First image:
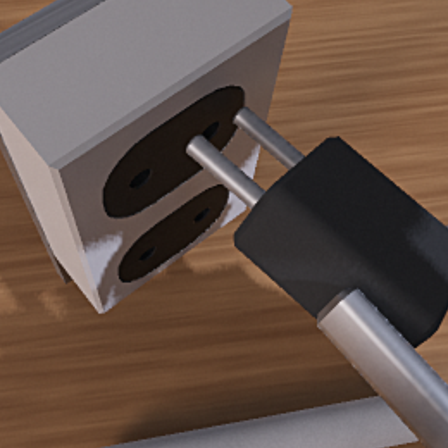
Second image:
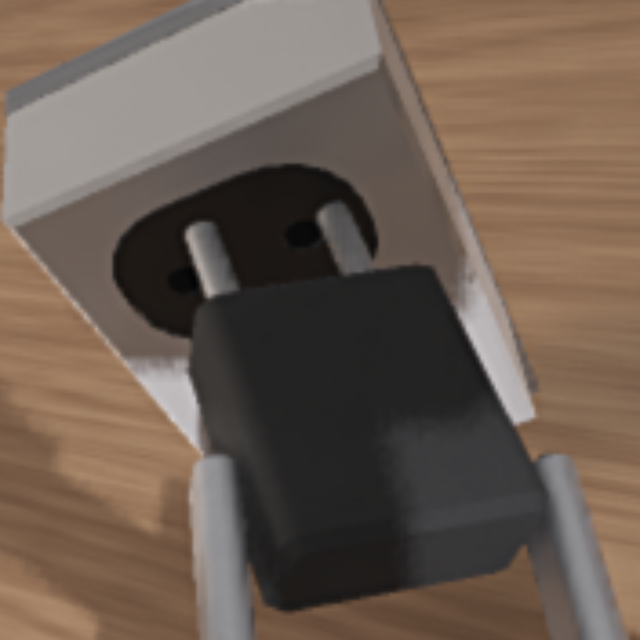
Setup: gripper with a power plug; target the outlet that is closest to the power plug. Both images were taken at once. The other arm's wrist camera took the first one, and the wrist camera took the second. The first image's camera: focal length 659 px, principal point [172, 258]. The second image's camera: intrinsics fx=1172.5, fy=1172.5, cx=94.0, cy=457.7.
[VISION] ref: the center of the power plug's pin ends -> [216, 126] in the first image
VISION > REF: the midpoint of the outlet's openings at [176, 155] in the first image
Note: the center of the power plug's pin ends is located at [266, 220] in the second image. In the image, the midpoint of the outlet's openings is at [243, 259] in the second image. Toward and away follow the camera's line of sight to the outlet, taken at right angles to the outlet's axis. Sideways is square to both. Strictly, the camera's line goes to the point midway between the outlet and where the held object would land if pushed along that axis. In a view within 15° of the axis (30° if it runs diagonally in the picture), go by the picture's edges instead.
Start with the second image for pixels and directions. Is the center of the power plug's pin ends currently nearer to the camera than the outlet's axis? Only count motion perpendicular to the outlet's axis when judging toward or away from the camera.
yes
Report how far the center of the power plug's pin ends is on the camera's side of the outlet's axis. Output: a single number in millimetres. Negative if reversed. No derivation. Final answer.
+11.0
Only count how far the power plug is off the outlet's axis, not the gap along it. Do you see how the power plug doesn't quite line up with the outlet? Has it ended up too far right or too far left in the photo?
It's ended up too far right.
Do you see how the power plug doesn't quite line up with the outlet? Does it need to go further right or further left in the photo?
It needs to go further left.
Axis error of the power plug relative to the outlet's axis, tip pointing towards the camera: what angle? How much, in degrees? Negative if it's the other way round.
+4
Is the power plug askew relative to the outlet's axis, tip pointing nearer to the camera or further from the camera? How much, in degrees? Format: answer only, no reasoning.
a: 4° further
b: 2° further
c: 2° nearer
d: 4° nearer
d
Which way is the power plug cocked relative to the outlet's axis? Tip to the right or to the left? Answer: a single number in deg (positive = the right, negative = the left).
-11
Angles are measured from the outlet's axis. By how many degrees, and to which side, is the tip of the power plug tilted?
11° to the left
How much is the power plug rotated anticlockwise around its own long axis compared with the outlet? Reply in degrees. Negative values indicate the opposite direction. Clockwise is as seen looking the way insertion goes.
-30
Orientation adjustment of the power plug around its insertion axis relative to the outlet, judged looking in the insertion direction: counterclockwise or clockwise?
counterclockwise
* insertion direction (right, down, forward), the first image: [-0.62, -0.73, 0.29]
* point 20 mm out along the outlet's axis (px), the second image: [255, 363]
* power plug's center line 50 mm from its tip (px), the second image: [392, 525]
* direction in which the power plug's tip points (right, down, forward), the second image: [-0.21, -0.81, 0.54]
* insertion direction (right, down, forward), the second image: [-0.01, -0.82, 0.58]
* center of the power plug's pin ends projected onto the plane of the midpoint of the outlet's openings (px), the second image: [263, 200]
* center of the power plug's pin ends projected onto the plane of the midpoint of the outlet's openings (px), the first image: [203, 113]
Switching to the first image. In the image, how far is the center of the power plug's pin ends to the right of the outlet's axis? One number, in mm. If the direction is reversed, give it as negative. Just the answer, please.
+10.1
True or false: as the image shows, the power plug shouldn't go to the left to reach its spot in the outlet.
False
